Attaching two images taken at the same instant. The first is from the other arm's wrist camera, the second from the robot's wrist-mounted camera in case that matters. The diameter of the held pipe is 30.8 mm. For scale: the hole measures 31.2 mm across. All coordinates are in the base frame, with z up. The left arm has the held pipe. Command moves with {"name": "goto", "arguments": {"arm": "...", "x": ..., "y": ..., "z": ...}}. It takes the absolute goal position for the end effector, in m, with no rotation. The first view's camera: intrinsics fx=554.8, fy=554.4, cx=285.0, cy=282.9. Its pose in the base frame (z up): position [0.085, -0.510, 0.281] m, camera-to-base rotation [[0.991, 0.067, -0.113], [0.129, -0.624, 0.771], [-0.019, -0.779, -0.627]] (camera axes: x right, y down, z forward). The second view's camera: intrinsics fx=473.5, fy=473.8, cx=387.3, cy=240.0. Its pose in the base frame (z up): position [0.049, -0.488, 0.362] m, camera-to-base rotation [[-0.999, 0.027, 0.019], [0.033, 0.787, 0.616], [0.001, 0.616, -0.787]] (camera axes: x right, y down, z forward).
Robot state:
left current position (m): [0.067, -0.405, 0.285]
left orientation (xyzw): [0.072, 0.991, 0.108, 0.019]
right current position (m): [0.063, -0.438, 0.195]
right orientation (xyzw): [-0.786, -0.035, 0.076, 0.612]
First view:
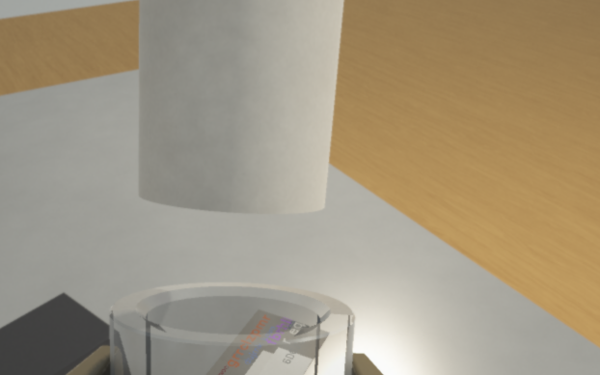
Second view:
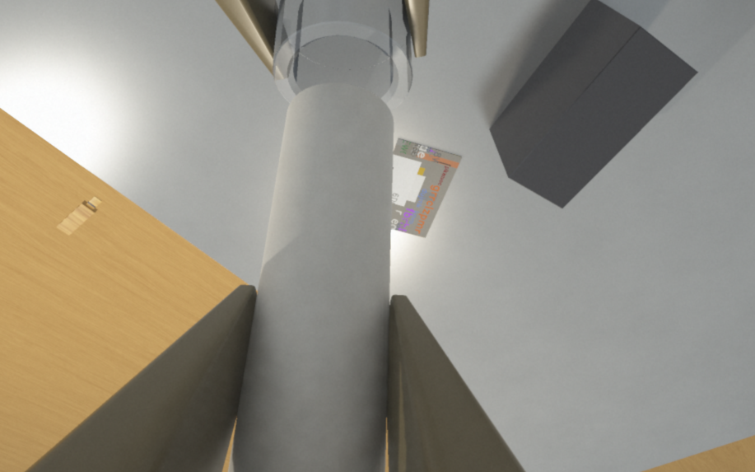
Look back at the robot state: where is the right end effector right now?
[0.063, -0.438, 0.195]
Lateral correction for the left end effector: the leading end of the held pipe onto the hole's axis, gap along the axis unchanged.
{"name": "goto", "arguments": {"arm": "left", "x": 0.067, "y": -0.402, "z": 0.283}}
